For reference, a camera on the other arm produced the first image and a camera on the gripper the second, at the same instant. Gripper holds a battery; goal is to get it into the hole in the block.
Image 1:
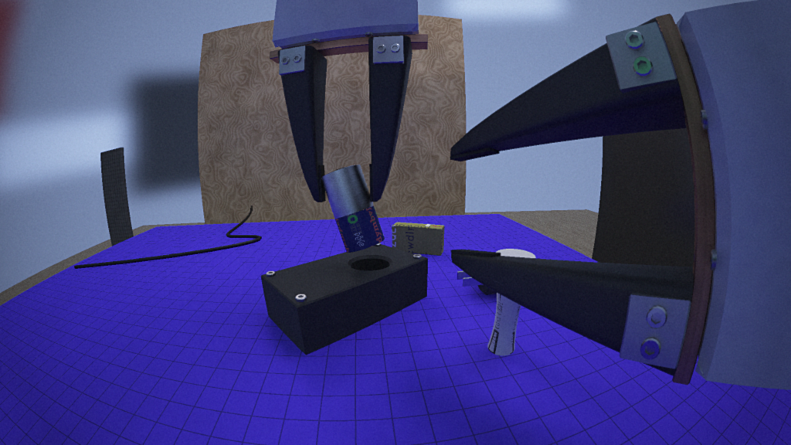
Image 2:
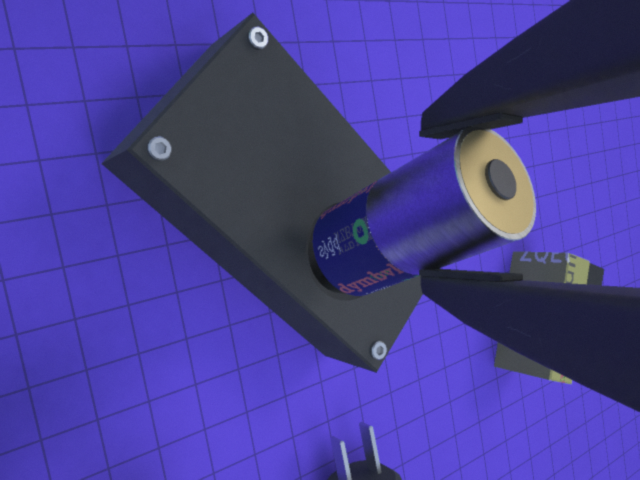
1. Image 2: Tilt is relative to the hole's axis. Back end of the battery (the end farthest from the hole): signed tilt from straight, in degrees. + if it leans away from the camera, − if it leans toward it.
4°

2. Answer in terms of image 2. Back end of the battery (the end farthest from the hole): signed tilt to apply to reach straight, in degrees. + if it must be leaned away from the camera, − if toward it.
-4°

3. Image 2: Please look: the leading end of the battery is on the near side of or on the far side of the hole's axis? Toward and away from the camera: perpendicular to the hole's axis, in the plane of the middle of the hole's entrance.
Near side

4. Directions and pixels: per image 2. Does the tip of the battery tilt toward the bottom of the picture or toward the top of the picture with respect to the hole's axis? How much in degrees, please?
Down, 18 degrees

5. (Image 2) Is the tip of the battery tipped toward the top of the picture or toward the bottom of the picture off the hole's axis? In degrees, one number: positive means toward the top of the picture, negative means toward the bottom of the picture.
-18
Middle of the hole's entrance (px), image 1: [370, 262]
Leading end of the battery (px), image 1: [365, 245]
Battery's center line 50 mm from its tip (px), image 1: [340, 171]
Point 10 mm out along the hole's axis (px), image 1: [369, 248]
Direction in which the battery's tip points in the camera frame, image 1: [0.31, 0.94, 0.11]
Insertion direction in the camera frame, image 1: [0.01, 0.97, 0.23]
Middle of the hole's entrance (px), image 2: [348, 250]
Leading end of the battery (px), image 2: [350, 250]
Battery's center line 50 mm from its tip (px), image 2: [498, 180]
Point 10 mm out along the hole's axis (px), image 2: [368, 251]
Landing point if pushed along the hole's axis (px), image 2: [320, 249]
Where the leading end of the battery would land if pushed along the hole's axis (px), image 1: [366, 267]

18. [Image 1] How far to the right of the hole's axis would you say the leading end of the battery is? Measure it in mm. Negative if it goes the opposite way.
-2.5

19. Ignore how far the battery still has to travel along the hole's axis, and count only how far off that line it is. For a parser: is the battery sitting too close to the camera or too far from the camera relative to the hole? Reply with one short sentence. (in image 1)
It is too close to the camera.

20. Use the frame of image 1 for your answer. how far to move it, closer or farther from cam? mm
farther, 9.9 mm
